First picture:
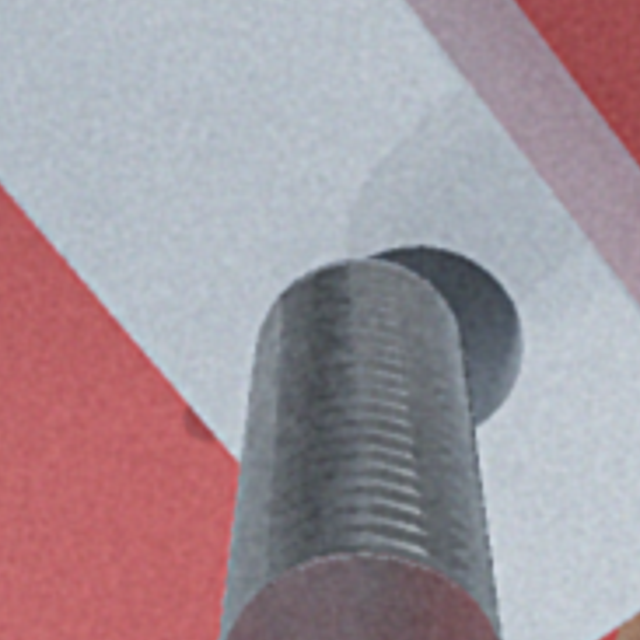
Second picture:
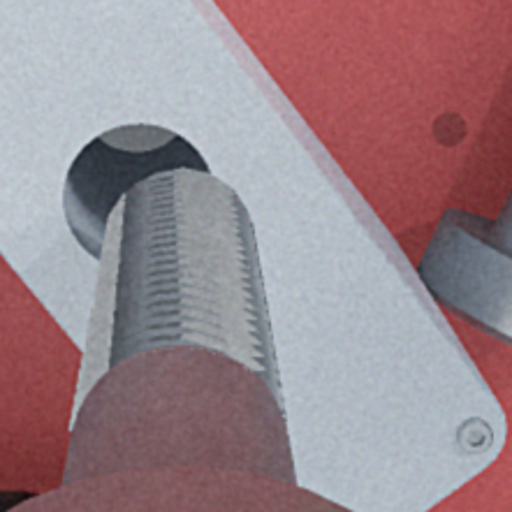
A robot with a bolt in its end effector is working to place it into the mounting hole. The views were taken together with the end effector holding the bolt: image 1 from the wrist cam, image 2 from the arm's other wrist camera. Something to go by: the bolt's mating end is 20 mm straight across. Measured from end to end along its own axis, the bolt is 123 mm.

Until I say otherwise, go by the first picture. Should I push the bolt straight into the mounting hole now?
No. Shift the bolt 5.5 mm right and 2.8 mm to the far side. Then push it straight in.
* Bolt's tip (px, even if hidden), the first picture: (360, 354)
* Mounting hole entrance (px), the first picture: (417, 346)
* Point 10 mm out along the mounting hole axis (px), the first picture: (417, 383)
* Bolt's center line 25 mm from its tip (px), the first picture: (360, 456)
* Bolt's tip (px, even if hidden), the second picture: (180, 240)
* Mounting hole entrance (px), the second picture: (139, 198)
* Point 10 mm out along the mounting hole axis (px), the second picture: (139, 217)
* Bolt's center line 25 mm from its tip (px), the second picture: (180, 303)
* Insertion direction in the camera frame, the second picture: [-0.05, -0.18, 0.98]
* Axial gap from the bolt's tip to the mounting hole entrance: 10.4 mm
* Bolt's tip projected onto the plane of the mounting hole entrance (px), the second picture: (178, 219)
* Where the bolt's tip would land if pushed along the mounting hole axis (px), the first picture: (363, 317)

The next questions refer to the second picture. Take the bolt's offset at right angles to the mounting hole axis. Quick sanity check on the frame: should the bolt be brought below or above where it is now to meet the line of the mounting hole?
Above

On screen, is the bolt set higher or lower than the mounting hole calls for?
lower

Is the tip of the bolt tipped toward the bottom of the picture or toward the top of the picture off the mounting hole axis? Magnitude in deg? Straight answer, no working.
1° up
